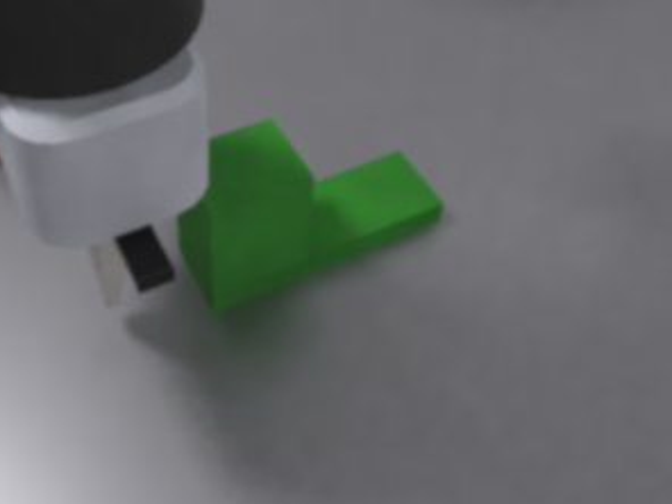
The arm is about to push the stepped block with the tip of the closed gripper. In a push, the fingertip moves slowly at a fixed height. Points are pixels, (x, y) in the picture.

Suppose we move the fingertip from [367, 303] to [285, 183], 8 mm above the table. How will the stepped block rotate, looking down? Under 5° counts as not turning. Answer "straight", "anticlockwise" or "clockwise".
anticlockwise
